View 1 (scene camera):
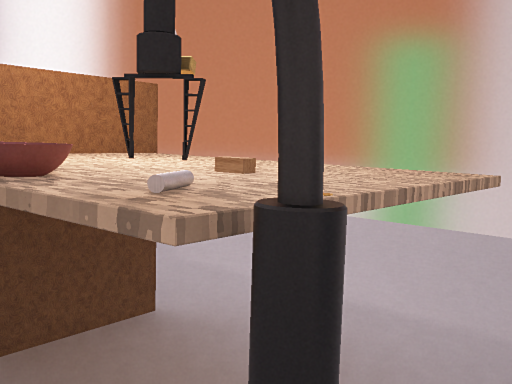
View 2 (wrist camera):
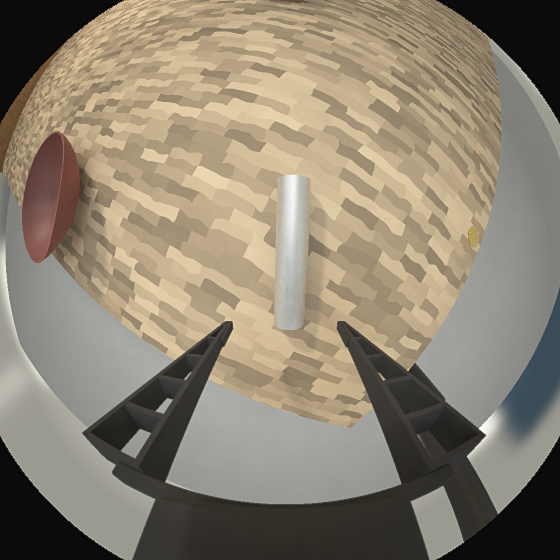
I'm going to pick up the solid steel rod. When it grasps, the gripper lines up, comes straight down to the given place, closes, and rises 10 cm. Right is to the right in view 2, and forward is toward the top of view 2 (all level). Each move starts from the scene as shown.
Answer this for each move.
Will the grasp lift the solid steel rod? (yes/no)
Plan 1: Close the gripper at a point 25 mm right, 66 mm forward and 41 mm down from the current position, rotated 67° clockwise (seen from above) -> no
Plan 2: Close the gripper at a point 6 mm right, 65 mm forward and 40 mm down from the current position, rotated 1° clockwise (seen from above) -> yes
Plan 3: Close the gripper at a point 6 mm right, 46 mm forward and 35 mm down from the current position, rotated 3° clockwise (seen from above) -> yes
